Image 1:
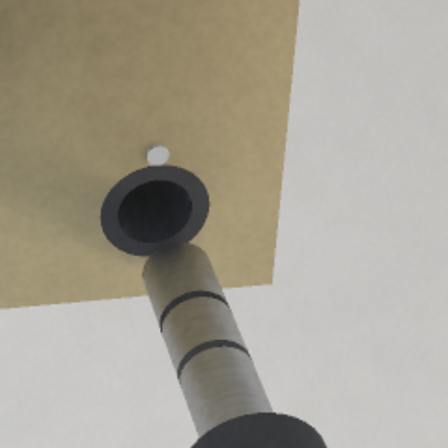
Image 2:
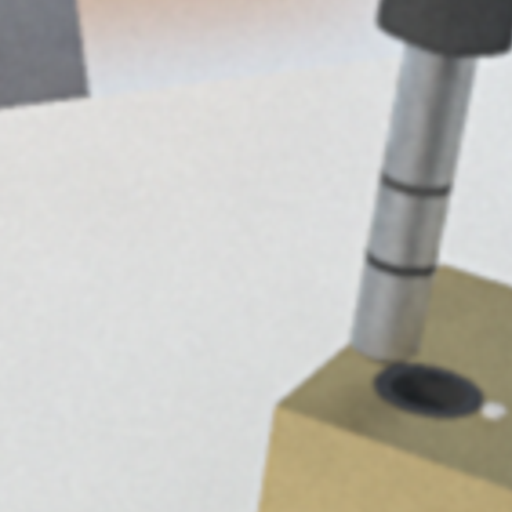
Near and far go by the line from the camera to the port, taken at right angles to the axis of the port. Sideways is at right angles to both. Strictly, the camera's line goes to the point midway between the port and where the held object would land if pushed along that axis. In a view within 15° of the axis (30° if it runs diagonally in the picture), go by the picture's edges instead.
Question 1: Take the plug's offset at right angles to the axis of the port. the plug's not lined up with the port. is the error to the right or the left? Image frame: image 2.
to the left
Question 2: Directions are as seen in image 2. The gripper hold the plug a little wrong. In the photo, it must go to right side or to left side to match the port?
Right side
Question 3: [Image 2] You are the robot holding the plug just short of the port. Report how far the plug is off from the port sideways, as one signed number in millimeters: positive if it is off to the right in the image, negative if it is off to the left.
-5 mm
